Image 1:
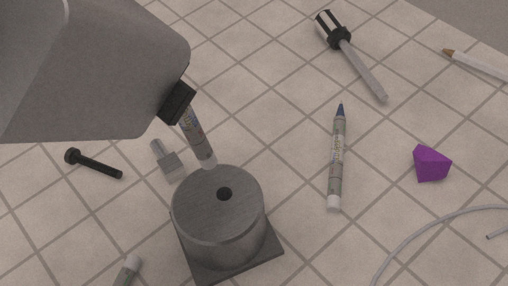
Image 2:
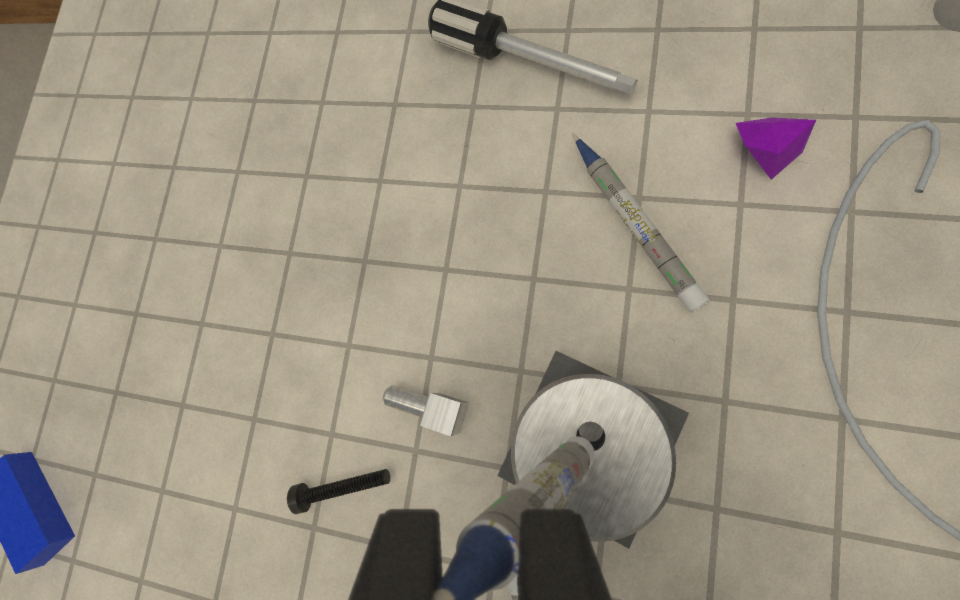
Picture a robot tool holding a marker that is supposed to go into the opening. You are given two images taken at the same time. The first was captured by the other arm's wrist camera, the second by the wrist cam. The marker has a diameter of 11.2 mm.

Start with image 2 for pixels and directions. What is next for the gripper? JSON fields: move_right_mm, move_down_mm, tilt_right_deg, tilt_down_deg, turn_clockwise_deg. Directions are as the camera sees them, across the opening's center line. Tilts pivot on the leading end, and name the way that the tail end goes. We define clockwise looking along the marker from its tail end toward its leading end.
{"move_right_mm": 4.2, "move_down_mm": -2.7, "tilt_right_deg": 8, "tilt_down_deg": -4, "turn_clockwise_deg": 0}

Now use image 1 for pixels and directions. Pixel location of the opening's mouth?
(224, 193)

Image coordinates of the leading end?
(209, 163)

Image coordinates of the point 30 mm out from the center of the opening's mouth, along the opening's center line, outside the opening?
(218, 170)

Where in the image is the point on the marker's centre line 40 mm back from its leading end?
(189, 124)

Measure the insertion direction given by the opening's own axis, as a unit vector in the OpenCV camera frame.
[0.07, 0.59, 0.80]

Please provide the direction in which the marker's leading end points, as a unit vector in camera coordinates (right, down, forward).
[0.22, 0.61, 0.76]

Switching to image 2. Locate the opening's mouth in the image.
(590, 436)

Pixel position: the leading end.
(578, 453)

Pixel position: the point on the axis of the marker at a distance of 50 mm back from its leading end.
(544, 490)

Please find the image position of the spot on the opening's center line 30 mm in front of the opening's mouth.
(590, 442)

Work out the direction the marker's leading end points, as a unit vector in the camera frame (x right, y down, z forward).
[0.34, 0.10, 0.93]

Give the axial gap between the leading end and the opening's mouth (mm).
37.3 mm

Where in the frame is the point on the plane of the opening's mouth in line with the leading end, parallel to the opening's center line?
(580, 443)

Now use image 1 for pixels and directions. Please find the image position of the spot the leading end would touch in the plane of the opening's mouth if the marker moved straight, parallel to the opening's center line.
(217, 193)
